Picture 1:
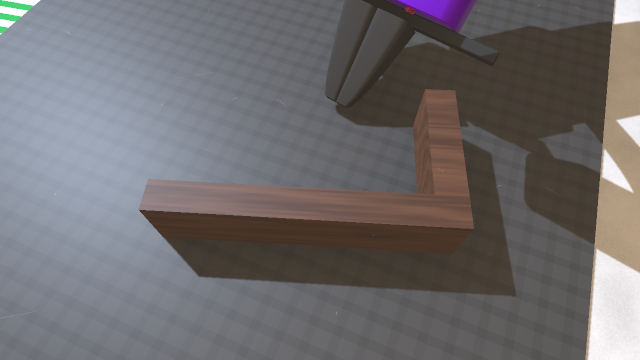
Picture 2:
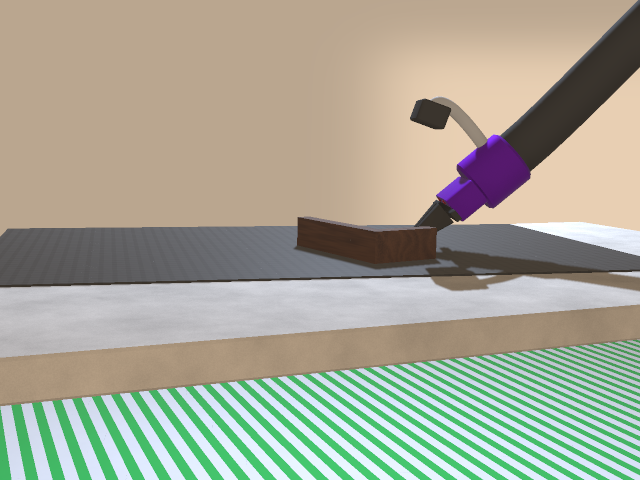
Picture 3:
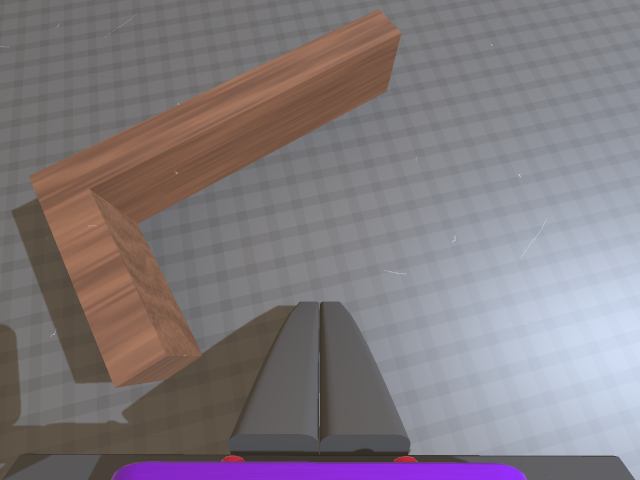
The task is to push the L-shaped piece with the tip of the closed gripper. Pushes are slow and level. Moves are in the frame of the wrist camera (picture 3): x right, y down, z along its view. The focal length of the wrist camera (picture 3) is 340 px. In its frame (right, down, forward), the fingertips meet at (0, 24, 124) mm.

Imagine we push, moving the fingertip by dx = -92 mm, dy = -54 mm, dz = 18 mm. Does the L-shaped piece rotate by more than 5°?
Yes.

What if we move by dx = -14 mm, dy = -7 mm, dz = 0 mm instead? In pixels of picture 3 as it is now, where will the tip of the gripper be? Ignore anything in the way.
(280, 287)

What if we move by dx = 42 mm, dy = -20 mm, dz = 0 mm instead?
(434, 252)
